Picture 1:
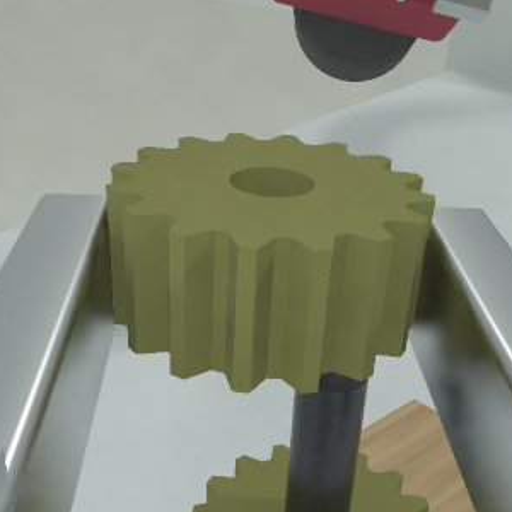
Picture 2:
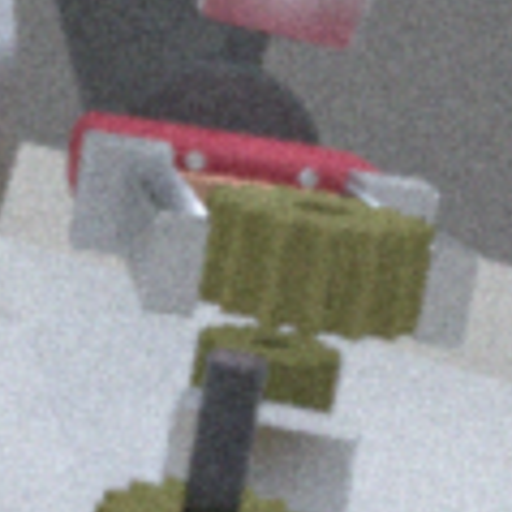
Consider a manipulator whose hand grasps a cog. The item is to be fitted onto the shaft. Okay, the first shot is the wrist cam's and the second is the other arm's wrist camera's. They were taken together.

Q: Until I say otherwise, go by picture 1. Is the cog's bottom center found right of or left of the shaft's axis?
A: Left

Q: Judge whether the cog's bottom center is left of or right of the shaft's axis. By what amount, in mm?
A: 14 mm left

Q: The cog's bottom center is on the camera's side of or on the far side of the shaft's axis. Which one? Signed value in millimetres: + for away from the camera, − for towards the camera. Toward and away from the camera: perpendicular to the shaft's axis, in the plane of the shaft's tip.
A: -2

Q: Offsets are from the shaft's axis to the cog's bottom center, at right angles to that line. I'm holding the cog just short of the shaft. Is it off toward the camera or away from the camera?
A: It's off toward the camera.
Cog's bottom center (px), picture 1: (264, 308)
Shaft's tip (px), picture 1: (332, 370)
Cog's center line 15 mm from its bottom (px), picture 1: (269, 231)
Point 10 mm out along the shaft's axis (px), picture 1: (337, 325)
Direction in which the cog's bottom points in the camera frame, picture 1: [-0.07, 0.86, 0.50]
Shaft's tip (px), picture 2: (238, 358)
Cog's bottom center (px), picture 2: (305, 308)
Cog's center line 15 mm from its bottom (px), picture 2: (316, 245)
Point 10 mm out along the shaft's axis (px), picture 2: (245, 316)
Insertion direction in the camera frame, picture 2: [-0.18, 0.98, 0.12]
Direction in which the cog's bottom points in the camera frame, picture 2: [-0.18, 0.98, 0.12]
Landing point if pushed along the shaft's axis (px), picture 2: (295, 364)
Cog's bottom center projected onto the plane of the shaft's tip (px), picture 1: (260, 370)
